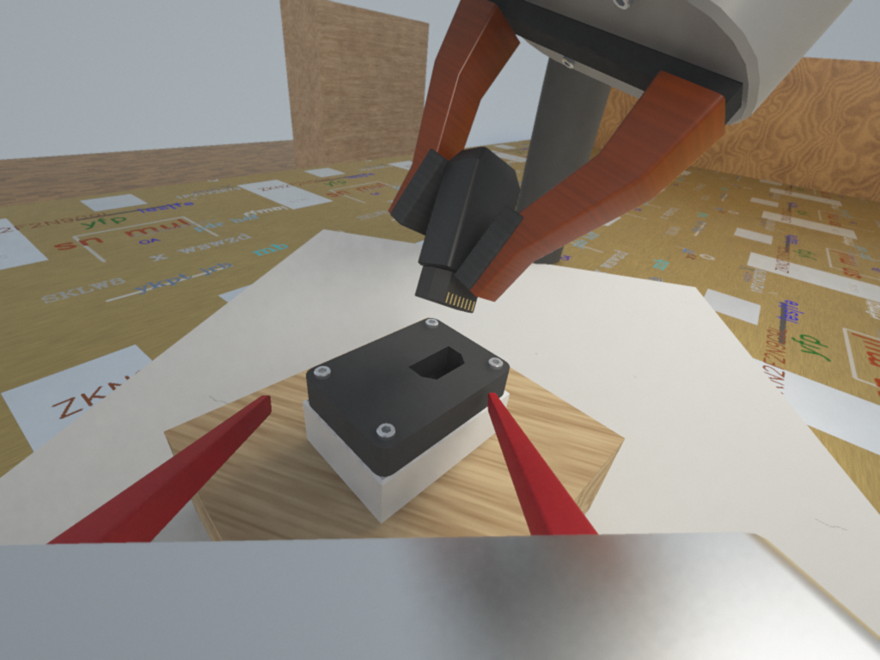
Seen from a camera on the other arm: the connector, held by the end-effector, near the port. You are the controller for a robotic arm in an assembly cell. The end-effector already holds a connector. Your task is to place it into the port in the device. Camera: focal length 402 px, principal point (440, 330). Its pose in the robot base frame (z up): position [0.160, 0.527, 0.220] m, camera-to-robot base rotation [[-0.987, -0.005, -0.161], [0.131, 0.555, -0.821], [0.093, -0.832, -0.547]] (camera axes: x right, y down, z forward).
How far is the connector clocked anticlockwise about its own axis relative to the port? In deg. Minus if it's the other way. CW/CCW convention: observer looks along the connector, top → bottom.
-8

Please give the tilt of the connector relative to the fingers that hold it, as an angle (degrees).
28

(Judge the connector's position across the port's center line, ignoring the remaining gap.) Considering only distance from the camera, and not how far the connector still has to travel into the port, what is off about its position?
It is too far from the camera

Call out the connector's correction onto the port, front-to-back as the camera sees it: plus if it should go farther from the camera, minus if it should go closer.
-1.1 mm

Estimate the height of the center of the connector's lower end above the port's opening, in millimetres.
25.1

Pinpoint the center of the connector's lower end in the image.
(447, 305)

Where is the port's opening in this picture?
(440, 363)

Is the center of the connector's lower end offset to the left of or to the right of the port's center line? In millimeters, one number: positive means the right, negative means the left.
0.2

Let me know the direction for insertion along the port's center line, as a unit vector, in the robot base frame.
[0.00, 0.00, -1.00]

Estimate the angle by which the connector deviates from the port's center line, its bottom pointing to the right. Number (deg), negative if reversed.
-9

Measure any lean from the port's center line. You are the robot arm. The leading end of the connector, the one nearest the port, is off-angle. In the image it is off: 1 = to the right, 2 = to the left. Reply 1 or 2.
2

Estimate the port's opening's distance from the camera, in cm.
15.5 cm

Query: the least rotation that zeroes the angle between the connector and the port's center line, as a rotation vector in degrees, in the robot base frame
[-30, 16, 0]

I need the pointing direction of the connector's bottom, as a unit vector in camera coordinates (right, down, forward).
[-0.27, 0.96, 0.01]

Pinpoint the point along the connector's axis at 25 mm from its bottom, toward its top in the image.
(466, 237)

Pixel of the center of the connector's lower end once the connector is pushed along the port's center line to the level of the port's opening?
(440, 361)

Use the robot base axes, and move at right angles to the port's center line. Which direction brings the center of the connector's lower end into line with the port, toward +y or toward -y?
+y

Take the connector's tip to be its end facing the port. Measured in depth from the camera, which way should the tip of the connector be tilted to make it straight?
Away from the camera

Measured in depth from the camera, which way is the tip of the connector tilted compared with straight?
Toward the camera

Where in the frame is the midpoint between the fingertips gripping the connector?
(438, 254)
